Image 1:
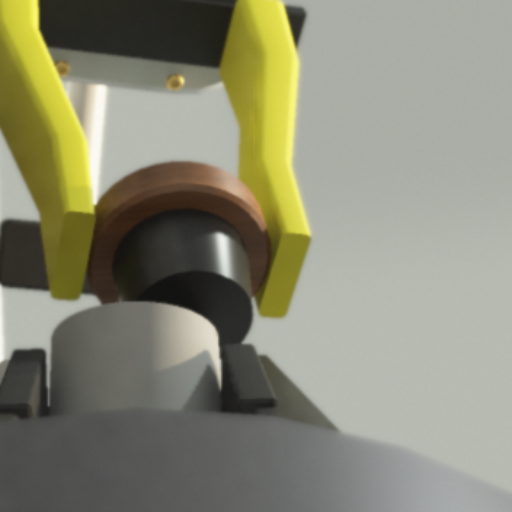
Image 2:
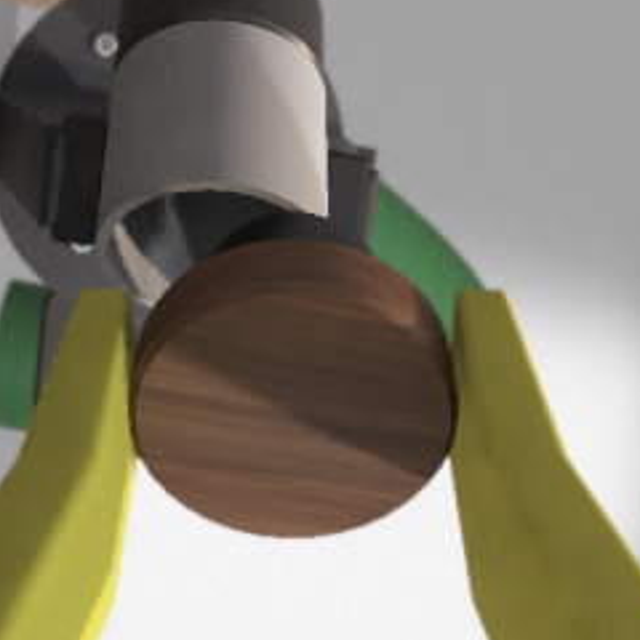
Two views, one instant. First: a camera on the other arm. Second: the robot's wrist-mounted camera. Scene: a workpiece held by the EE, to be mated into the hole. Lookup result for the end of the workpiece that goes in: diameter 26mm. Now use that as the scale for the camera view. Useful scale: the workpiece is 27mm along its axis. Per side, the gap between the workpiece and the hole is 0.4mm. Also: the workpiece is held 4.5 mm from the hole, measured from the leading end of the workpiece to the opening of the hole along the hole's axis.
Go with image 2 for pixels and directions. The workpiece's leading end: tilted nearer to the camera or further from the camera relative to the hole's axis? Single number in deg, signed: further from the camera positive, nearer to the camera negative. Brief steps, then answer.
If it were straight, the workpiece would be seen about 56° from end-on
It's seen about 33° from end-on
Its tail end leans 56 - 33 = 23° nearer to the camera, so its leading end points further from the camera
Answer: +23
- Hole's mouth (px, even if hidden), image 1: [134, 341]
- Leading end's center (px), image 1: [191, 320]
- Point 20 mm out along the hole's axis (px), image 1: [133, 245]
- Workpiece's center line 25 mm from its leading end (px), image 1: [174, 239]
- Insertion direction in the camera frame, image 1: [0.00, 0.82, -0.58]
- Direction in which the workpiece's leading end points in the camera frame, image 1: [0.08, 0.54, -0.84]
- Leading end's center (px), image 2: [293, 290]
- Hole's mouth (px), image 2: [213, 255]
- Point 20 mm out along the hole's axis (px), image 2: [207, 392]
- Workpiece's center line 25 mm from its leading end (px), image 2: [293, 414]
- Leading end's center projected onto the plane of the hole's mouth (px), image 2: [293, 261]
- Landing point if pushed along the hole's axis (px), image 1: [192, 343]
